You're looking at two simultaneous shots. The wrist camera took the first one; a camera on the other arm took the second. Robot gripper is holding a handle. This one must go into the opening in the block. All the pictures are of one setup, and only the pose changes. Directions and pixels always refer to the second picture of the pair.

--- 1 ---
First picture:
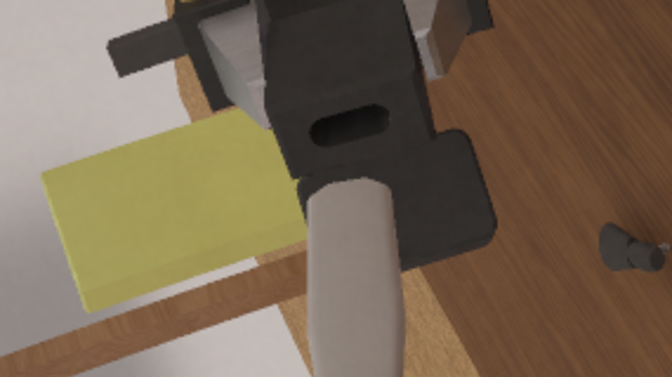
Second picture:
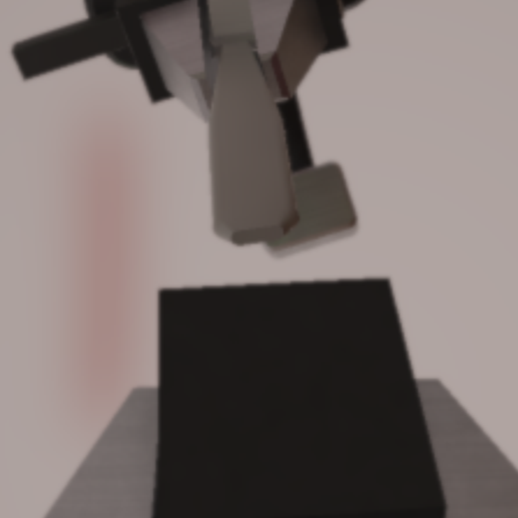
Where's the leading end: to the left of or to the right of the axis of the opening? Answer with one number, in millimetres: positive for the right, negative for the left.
-0.5
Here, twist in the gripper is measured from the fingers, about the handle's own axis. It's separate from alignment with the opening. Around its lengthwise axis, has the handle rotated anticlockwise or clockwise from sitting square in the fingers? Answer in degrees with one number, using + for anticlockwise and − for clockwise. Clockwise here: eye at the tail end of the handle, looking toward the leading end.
9
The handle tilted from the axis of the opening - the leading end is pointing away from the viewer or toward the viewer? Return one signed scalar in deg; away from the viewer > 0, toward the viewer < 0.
-3
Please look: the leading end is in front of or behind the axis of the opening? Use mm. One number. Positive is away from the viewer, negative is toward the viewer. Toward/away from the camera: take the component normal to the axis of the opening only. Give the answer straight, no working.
4.8
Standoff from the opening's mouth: 29.5 mm

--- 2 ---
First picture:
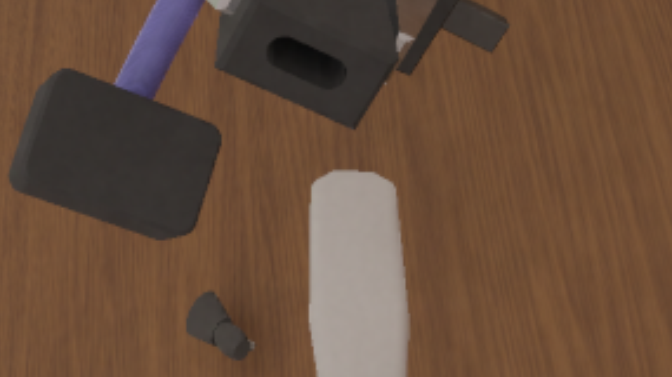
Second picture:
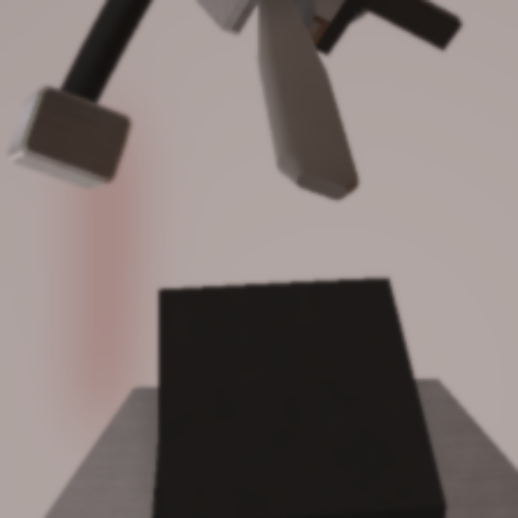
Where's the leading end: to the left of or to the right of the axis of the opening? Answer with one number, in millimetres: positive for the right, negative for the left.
10.1
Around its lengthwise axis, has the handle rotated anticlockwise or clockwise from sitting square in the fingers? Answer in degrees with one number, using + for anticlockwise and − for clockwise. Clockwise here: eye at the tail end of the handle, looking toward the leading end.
-4
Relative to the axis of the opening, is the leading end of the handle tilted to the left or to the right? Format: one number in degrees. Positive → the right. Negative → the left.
1
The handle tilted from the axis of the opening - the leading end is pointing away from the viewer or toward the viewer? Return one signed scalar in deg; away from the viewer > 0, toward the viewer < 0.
2
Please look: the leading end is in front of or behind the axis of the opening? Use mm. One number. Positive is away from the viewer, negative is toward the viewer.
-2.3
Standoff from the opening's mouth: 29.4 mm

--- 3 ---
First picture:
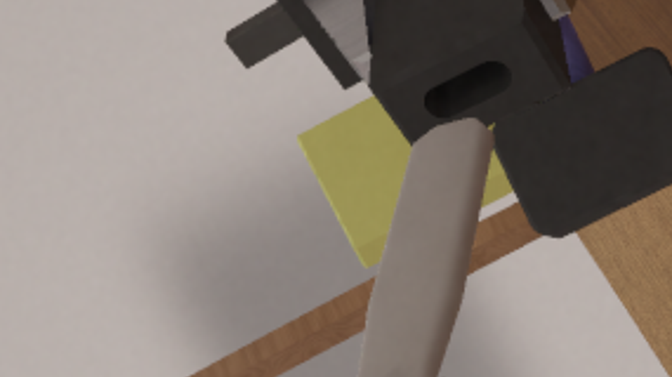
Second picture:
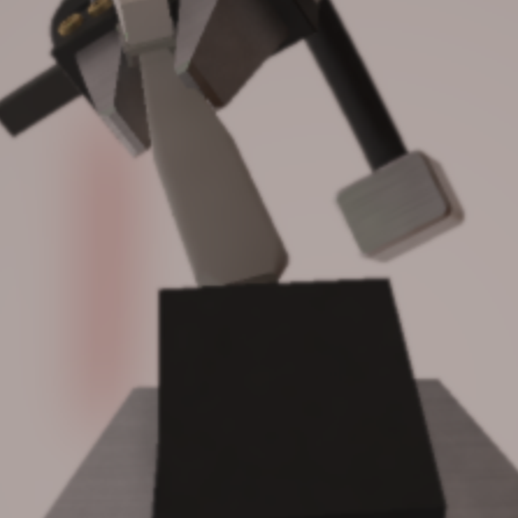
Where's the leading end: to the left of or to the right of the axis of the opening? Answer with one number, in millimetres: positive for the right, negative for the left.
-2.3
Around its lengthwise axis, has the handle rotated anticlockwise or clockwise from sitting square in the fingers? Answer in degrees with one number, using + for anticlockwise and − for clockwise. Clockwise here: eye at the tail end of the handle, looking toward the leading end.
27
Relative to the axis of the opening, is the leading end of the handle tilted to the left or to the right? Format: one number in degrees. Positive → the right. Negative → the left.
10
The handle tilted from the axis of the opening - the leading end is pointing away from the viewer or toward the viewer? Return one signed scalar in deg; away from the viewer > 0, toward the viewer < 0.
1
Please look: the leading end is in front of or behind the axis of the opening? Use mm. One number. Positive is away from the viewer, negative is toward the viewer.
-0.2
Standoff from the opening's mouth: 10.1 mm

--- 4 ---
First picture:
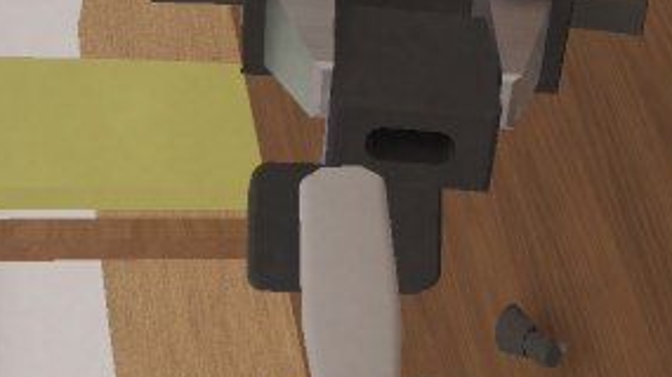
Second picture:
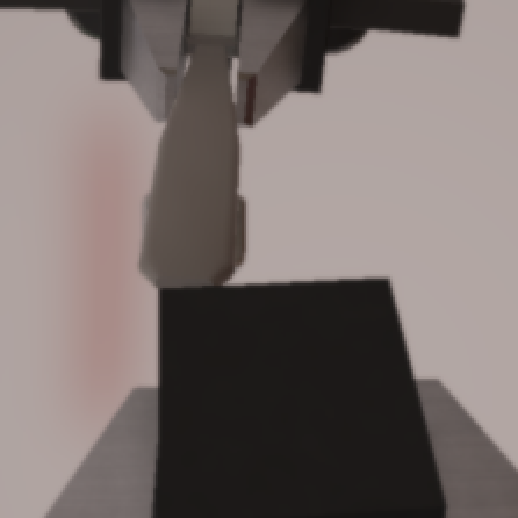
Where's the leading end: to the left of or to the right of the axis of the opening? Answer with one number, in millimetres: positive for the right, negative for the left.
-11.4
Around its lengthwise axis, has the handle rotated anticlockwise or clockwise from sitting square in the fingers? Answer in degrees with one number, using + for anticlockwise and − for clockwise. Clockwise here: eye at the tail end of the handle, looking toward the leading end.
0
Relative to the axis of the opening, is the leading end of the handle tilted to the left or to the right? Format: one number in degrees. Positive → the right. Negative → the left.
-4
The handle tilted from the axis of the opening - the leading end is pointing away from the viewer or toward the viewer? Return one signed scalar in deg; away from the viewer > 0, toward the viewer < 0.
0
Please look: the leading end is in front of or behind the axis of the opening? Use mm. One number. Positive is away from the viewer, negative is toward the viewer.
-0.1
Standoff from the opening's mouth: 11.2 mm

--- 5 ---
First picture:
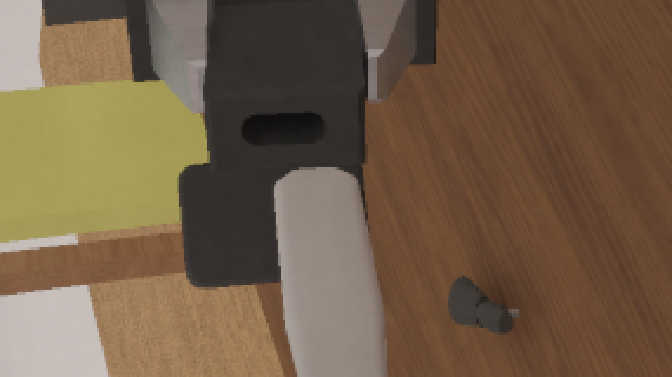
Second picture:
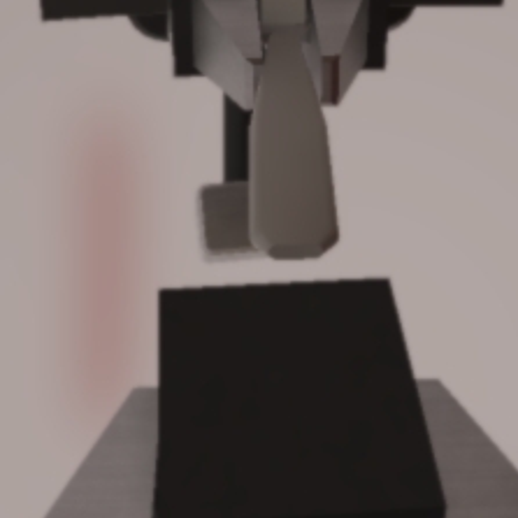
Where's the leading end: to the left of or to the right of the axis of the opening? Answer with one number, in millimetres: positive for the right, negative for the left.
4.9
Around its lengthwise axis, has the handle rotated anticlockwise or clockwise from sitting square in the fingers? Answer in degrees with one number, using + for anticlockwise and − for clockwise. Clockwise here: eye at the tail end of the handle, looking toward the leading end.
0
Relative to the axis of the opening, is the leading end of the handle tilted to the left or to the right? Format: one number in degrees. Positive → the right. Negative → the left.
-3
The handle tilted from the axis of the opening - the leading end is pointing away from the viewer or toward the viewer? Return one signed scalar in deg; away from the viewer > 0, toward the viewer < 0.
0
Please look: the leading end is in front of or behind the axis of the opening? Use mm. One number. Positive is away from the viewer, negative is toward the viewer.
4.8
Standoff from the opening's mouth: 23.9 mm
